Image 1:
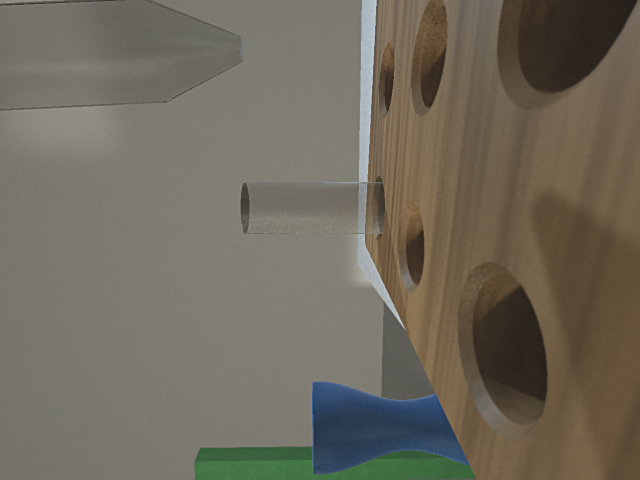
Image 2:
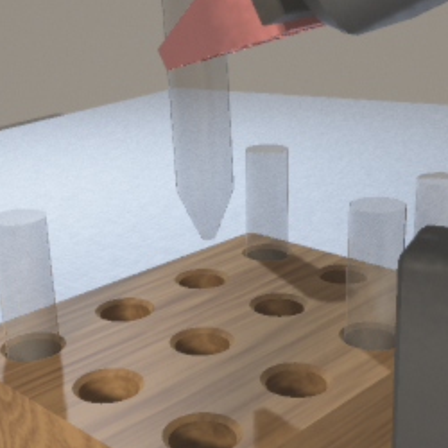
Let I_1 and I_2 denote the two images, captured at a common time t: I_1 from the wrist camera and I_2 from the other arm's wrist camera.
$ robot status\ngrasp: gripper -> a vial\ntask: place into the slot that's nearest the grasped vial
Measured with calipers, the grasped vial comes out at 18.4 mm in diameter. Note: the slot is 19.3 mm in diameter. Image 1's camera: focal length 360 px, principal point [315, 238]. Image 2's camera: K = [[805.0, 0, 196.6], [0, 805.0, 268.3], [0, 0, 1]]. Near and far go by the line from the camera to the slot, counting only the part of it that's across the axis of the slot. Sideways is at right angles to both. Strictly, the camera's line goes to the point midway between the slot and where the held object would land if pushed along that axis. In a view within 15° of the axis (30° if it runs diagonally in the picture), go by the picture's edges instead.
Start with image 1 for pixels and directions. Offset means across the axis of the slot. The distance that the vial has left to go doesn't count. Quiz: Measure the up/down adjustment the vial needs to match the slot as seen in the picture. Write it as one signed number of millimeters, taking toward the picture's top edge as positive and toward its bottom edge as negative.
-1.6 mm

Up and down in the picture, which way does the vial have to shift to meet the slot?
Down

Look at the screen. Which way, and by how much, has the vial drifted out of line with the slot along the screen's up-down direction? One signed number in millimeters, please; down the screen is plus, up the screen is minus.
-1.6 mm

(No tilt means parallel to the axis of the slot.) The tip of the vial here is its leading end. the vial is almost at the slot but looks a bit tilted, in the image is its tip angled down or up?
its tip is angled up.

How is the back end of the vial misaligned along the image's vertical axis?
Tilted down

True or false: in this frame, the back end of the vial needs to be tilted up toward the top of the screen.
True

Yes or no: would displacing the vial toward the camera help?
No

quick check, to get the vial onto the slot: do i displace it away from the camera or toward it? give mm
away from the camera, 3.5 mm
